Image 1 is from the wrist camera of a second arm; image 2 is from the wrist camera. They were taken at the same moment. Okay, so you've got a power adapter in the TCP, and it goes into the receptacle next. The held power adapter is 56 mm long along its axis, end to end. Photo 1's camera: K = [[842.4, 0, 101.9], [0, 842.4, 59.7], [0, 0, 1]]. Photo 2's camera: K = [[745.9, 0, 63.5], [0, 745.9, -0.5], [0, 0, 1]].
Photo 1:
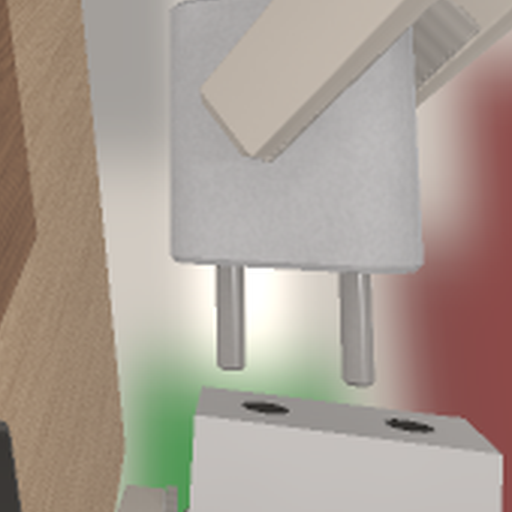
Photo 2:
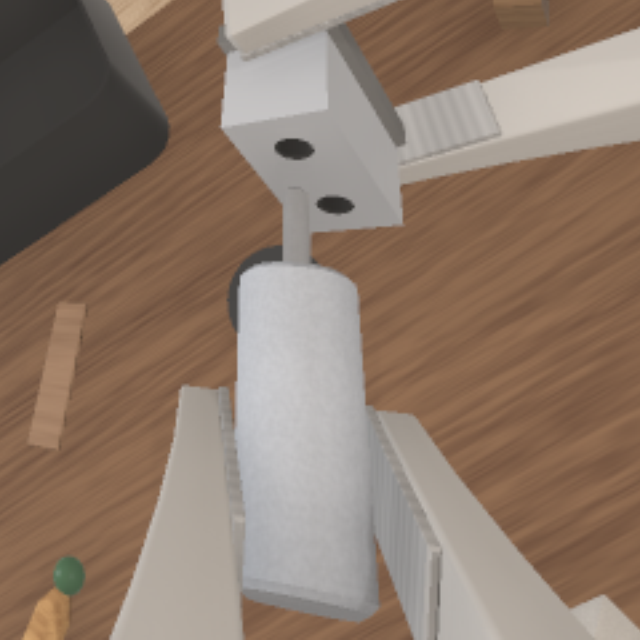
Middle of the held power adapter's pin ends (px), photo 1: (292,375)
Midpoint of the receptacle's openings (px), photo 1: (336,416)
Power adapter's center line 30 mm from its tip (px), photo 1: (287,167)
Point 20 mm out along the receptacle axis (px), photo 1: (341,266)
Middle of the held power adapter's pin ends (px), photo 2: (295,215)
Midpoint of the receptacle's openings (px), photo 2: (315,178)
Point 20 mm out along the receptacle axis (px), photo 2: (315,288)
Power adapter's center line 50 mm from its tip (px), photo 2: (301,552)
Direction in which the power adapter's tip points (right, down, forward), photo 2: [0.17, -0.76, 0.62]
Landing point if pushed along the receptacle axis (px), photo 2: (295,198)
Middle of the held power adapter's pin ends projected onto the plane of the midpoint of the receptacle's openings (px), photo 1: (291,401)
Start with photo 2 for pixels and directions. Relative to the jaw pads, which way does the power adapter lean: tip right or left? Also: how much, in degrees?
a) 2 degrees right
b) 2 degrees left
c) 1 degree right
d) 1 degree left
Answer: a
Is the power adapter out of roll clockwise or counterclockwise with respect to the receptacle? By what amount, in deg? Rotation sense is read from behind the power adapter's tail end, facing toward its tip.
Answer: Clockwise, 22 degrees
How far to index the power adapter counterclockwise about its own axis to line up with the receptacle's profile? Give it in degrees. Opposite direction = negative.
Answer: 22
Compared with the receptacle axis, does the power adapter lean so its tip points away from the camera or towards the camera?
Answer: Towards
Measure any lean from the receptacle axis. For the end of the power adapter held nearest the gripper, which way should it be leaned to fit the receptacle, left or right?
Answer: left
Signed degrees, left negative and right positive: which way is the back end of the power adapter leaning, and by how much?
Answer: +2°
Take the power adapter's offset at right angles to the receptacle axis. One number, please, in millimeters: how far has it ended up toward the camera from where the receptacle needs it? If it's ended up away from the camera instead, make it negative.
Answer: -7.5 mm
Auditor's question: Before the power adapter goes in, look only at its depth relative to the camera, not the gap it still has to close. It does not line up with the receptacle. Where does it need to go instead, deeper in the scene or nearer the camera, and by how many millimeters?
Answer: Nearer the camera, 7.5 mm
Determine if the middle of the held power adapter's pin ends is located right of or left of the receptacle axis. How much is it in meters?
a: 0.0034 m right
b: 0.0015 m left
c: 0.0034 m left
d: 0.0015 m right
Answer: c
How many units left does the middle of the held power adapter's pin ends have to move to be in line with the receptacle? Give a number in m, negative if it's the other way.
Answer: -0.0034
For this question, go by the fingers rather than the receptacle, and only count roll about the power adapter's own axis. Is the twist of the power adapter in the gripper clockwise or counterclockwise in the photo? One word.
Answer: counterclockwise
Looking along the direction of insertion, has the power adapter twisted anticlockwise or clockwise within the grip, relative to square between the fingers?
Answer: anticlockwise
